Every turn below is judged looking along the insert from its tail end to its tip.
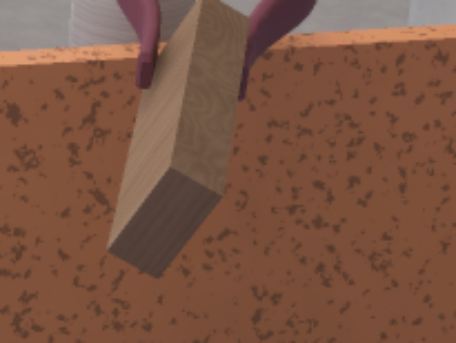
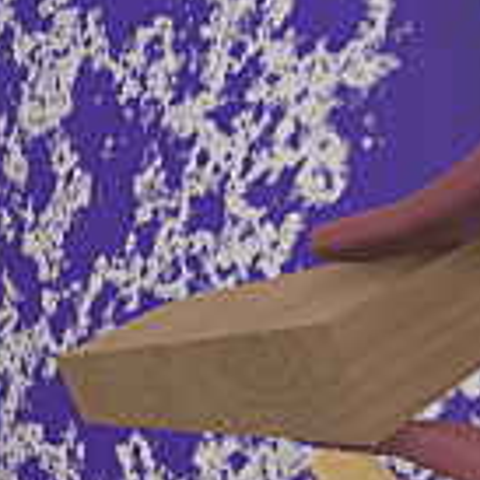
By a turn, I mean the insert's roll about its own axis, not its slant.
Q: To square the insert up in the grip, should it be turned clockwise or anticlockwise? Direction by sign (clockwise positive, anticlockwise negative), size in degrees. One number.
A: 26
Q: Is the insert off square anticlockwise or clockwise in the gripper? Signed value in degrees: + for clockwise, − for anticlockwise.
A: -26
